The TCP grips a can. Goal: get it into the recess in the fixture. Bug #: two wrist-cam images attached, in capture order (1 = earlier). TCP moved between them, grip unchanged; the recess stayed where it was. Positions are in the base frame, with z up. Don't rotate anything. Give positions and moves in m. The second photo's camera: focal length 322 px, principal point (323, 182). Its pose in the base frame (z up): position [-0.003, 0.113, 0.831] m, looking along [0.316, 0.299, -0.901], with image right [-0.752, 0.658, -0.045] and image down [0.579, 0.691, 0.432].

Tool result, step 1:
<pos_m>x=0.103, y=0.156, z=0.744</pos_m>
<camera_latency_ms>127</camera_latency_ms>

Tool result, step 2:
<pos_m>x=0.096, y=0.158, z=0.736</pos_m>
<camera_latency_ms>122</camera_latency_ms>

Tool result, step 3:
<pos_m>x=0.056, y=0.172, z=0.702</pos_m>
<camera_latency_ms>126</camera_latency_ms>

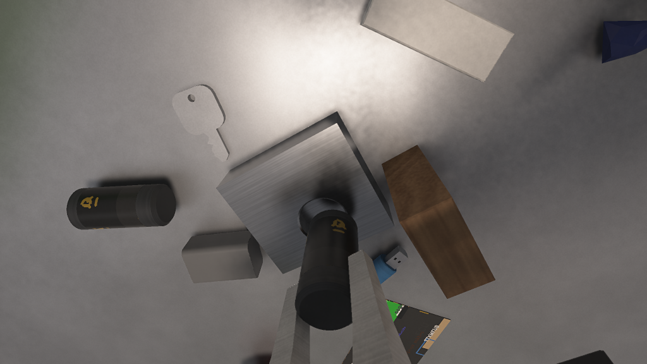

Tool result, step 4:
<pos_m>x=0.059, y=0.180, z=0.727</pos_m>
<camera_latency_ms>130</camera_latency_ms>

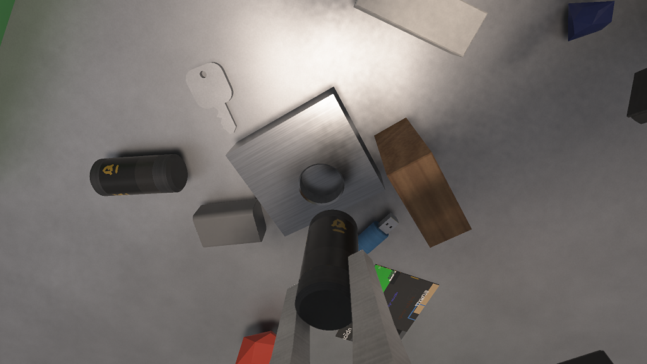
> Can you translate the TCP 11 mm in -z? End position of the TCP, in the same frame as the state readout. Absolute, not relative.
x=0.059, y=0.180, z=0.716
